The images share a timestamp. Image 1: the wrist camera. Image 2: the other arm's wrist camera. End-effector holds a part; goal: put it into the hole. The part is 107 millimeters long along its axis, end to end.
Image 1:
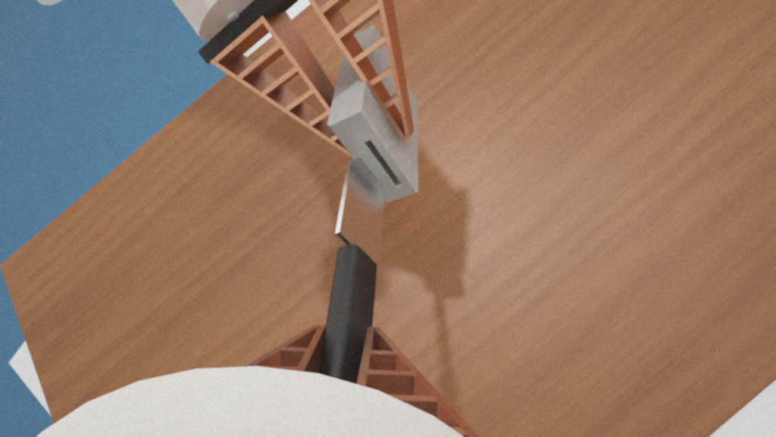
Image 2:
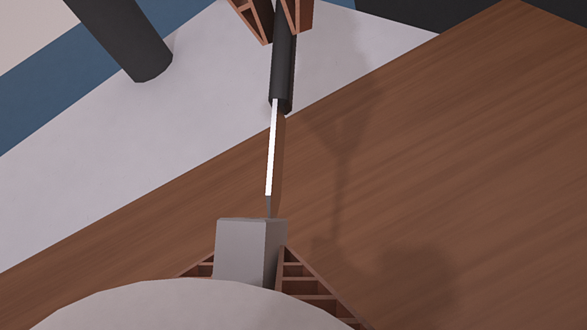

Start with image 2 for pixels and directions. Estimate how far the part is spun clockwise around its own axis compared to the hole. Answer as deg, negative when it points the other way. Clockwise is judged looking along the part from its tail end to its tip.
-1

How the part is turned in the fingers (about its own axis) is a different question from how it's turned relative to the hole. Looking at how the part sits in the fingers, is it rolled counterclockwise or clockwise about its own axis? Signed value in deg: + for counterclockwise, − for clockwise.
30

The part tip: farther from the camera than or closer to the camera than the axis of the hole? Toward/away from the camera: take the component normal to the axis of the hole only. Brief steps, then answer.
Image 2: tip at (272, 218), hole at (255, 218)
Image 1: tip at (368, 169), hole at (383, 165)
Let g be the gap along the axis, d the offset away from image 2's camera, and s the offset to the right in image 2
s ≈ 6.4 mm
In image 2 it looks 0.2 mm out along the axis: 1.0 g + 0.02 d = 0.2
In image 1 it looks -6.1 mm across the axis (right is positive): 0.7 d - 0.71 s = -6.1
Solving: g = 0.2 mm, d = -2.2 mm
So: closer

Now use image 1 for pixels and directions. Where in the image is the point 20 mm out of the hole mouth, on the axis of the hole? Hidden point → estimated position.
(381, 200)

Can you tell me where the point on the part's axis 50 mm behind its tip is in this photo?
(356, 270)

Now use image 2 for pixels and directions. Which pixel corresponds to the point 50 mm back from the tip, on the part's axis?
(281, 94)

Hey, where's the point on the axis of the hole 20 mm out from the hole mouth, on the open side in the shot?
(259, 167)

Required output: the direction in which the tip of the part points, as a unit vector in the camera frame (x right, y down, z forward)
[-0.06, 0.98, -0.16]

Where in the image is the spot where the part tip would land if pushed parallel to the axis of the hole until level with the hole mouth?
(272, 218)

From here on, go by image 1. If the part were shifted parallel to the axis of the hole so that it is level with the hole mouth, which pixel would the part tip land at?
(368, 169)

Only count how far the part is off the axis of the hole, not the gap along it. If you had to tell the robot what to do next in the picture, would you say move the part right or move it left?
I'd say move it right.

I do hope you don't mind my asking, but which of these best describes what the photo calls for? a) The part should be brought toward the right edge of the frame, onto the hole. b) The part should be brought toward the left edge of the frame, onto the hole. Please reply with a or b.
a
